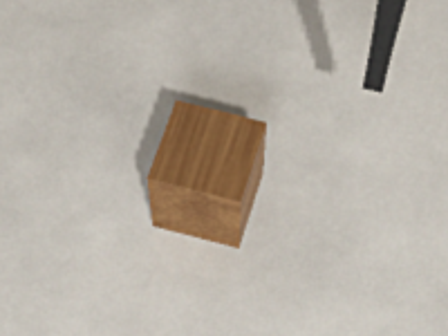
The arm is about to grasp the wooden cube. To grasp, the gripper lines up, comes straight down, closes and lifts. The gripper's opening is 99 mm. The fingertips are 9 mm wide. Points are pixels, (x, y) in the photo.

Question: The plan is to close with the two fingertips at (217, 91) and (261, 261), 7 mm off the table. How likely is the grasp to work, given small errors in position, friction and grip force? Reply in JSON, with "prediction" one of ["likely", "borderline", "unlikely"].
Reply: {"prediction": "unlikely"}
